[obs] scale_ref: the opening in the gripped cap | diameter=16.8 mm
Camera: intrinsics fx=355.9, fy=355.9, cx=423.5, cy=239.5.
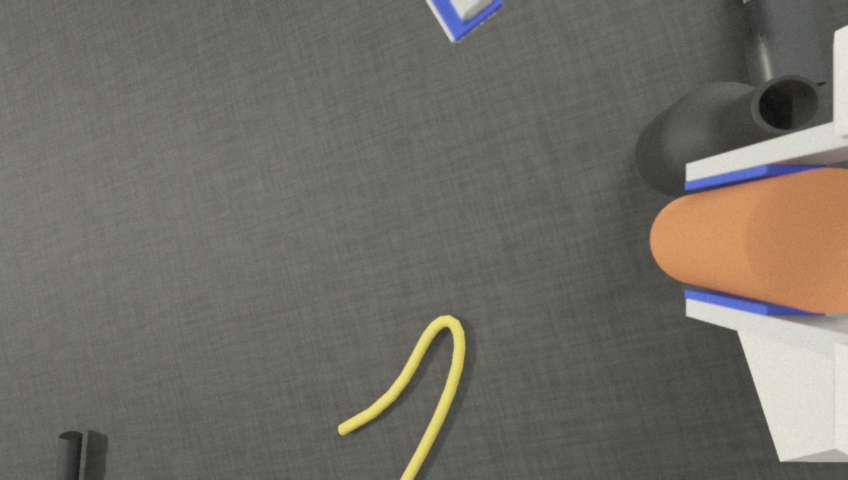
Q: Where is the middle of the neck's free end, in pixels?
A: (787, 104)

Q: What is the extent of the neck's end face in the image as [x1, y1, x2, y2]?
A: [752, 73, 825, 135]

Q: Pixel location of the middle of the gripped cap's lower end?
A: (699, 239)

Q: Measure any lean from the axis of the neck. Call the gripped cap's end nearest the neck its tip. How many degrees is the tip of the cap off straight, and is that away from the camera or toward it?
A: 2°, toward the camera

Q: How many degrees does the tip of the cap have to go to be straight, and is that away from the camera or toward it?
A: 2°, away from the camera

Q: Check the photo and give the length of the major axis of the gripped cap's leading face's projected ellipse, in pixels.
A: 102

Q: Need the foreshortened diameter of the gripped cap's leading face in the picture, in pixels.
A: 90

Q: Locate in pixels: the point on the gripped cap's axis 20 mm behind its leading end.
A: (766, 240)

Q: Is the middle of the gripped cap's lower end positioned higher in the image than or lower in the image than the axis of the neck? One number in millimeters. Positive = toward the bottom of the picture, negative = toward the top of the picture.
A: 24.9

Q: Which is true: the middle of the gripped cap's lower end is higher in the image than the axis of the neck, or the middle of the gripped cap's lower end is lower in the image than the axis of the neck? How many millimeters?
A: 24.9 mm lower

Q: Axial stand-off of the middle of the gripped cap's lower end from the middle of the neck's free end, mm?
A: 7.7 mm

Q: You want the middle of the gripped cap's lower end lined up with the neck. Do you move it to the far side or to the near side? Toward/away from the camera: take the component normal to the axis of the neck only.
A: Far side

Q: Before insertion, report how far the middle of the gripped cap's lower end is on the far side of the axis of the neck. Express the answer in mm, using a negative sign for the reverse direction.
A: -30.5
